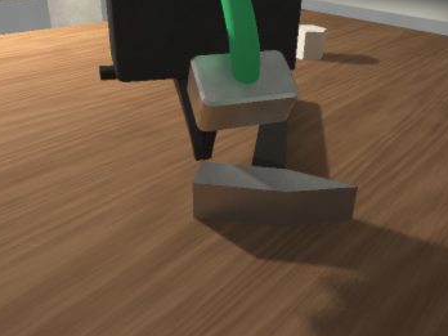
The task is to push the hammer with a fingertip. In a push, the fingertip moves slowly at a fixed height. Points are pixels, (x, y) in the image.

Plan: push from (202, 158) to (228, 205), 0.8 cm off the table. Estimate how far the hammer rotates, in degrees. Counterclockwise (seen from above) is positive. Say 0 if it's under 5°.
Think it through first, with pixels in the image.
In the image, it goes mostly down.
The center of mass is at (261, 184). Projected to the push's height, it's at (261, 189).
The push's line passes left of the center of mass.
Pushing down, left of the center of mass, turns it counterclockwise.
Answer: 29
